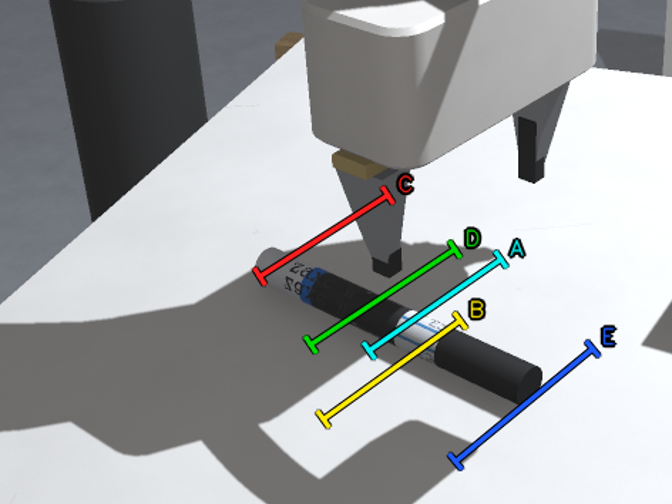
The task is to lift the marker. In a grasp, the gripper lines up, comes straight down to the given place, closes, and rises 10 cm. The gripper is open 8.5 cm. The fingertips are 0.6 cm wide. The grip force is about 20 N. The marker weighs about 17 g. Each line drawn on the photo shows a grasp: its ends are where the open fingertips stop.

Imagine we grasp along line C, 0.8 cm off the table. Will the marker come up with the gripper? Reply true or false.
false
